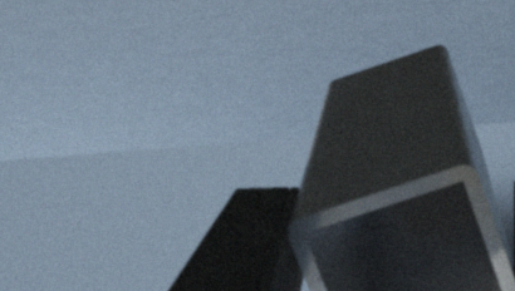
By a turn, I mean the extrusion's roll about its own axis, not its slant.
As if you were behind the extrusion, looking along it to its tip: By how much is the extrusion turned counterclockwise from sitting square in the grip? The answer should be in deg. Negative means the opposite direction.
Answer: 18
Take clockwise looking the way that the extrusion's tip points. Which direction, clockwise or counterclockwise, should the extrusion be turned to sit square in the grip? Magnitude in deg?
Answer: Clockwise, 18°
